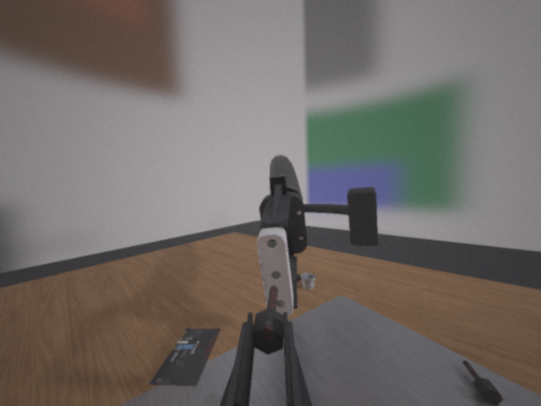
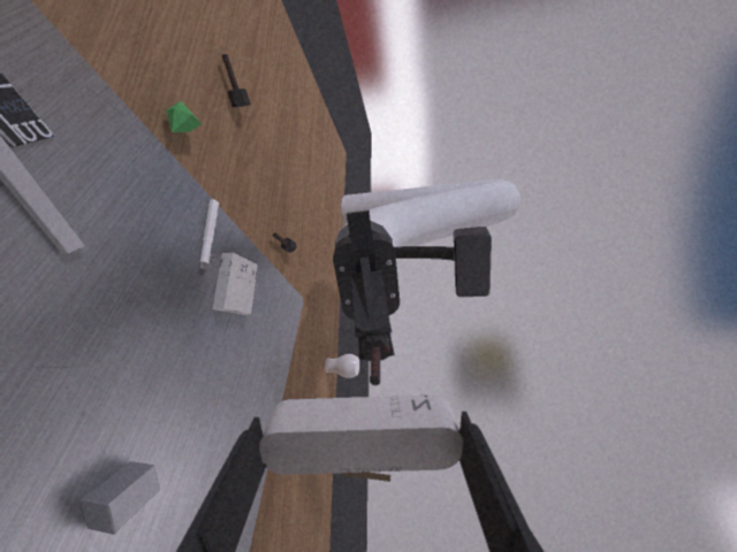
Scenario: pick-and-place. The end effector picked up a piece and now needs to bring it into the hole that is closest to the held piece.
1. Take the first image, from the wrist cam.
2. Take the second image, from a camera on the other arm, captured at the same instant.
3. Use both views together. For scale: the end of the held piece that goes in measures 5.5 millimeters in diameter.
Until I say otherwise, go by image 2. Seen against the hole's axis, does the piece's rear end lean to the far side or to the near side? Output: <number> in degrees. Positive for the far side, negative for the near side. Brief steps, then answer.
Tip at (375, 381)
30 mm back along its center line: (375, 346)
If it were straight, that would be at (373, 346)
The difference has a component of 0.1 px to the near side
At about 1.42 px/mm, that's 0.1 / 1.42 = 0.1 mm
Its rear end leans asin(0.1 / 30) = 0° that way
Answer: 0
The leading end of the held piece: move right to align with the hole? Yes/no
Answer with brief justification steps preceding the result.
Tip at (375, 381), hole at (368, 414)
Gap along the axis ≈ 19.5 mm
Pushed straight in, it lands at (376, 413)
Its miss has a component of 8.7 px right
Scale that way ≈ 2.35 px/mm
Offset = 8.7 / 2.35 = 3.7 mm
Answer: No
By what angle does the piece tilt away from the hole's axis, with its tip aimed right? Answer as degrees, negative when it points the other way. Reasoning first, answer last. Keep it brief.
Tip at (375, 381)
30 mm back along its center line: (375, 346)
If it were straight, that would be at (373, 346)
The difference has a component of 2.0 px right
At about 1.66 px/mm, that's 2.0 / 1.66 = 1.2 mm
Its rear end leans asin(1.2 / 30) = 2° that way, so its tip points left
Answer: -2
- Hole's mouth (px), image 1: (276, 275)
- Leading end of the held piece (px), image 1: (273, 288)
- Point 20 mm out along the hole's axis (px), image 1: (274, 294)
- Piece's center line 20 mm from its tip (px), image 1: (271, 312)
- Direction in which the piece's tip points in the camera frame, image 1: [0.11, -0.23, 0.97]
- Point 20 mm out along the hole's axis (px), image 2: (367, 381)
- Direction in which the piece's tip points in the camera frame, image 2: [-0.04, 0.33, -0.94]
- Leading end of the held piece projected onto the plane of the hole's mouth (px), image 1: (276, 271)
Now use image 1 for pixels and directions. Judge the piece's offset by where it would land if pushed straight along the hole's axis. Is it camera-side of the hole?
Yes.
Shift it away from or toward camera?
Away
